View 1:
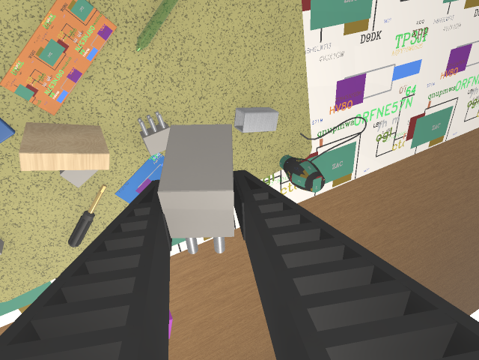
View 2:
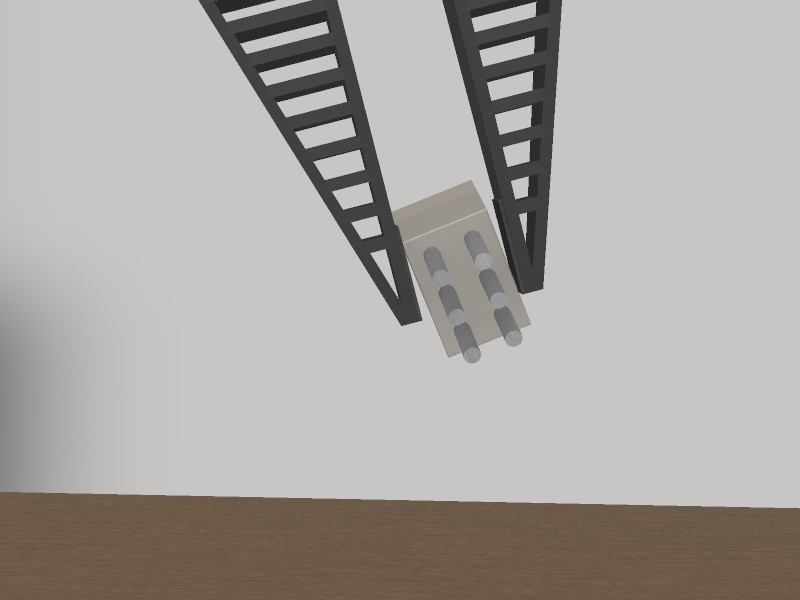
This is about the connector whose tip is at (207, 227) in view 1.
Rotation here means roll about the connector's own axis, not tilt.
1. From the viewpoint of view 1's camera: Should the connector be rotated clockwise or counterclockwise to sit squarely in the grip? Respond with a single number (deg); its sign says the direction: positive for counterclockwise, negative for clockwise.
8
